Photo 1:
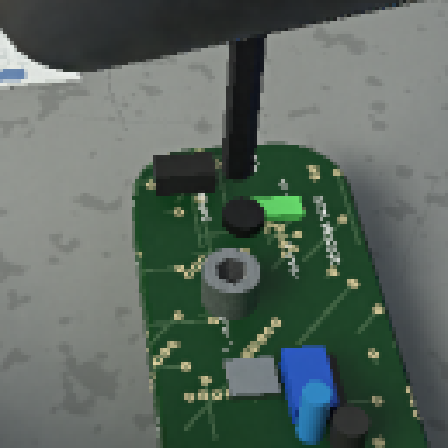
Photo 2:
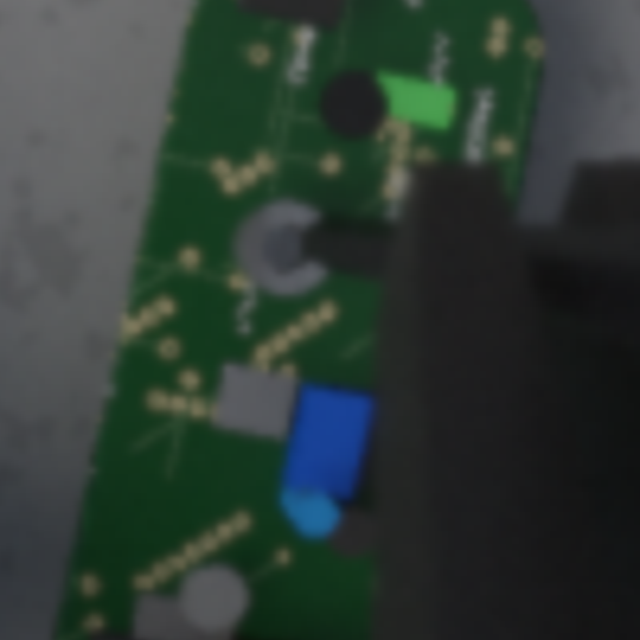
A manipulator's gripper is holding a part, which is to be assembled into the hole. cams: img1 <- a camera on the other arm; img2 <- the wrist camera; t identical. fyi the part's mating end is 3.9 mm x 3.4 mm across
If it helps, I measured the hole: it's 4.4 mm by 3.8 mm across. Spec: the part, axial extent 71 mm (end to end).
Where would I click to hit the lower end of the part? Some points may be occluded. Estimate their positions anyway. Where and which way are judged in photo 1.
(237, 171)
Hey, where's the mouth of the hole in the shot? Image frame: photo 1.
(231, 270)
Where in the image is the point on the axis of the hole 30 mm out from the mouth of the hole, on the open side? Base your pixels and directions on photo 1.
(245, 103)
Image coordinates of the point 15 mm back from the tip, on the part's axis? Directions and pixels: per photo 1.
(244, 79)
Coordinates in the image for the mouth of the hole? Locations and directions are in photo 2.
(287, 248)
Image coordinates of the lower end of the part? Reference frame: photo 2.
(324, 242)
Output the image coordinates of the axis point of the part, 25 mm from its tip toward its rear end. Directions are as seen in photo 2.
(399, 253)
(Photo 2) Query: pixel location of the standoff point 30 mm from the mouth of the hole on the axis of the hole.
(355, 262)
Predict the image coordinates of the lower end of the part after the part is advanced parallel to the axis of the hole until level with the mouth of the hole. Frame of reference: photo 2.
(288, 236)
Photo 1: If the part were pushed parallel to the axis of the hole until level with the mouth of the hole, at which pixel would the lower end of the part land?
(229, 264)
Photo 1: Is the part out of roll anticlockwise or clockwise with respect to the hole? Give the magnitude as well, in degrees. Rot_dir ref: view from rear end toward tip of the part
Unclear from this view: somewhere between 15 deg clockwise and 17 deg anticlockwise. A closer look or another angle would help.
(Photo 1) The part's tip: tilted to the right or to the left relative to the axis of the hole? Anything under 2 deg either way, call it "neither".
neither
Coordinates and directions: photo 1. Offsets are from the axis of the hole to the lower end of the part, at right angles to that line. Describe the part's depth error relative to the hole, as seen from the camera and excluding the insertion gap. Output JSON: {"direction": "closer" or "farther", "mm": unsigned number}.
{"direction": "farther", "mm": 0.9}
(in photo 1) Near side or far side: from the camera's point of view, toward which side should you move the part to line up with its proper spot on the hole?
Near side
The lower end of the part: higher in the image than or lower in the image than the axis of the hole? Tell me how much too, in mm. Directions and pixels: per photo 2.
1.0 mm higher
